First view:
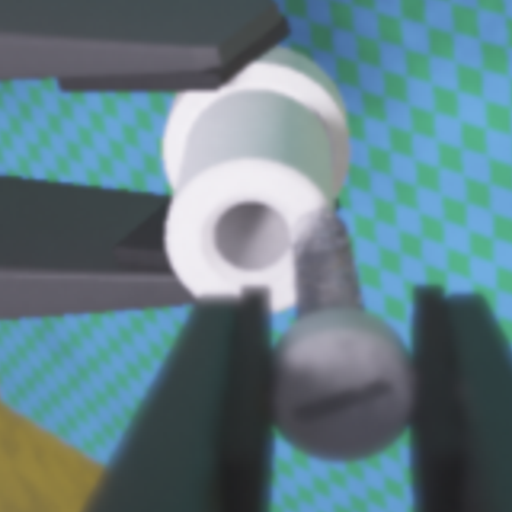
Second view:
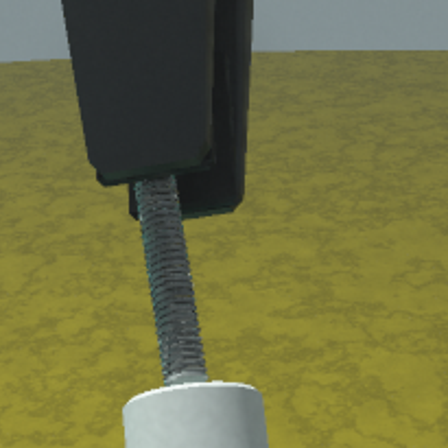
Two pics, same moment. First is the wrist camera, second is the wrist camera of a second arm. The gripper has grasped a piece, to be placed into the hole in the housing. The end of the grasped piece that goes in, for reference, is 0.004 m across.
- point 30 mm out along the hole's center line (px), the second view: [158, 79]
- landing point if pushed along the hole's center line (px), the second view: [189, 412]
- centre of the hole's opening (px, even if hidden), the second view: [192, 399]
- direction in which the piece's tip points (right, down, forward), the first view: [-0.07, -0.11, 0.99]

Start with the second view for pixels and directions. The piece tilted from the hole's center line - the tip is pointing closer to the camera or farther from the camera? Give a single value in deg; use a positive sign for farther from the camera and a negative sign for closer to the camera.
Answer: -3

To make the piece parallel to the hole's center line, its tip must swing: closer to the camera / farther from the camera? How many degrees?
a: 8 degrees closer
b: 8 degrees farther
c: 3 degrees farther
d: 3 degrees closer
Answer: c
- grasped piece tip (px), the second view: [186, 382]
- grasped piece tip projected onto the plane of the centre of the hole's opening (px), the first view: [318, 220]

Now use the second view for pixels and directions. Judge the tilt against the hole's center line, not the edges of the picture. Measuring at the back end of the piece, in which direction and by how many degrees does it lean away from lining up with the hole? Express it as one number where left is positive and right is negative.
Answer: +3°

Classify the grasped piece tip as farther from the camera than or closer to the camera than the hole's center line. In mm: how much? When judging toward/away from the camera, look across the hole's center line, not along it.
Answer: farther, 4.7 mm
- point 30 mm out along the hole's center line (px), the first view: [236, 476]
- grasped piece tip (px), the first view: [319, 236]

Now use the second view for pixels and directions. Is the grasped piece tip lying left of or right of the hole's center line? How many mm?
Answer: left, 0.3 mm
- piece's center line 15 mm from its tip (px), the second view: [161, 227]
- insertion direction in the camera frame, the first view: [-0.03, -0.17, 0.98]
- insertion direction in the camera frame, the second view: [0.10, 0.95, -0.31]
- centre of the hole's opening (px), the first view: [251, 241]

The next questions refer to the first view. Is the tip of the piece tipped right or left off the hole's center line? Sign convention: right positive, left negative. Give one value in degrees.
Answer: -2

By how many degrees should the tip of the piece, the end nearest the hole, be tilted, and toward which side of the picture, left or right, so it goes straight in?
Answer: 2° to the right
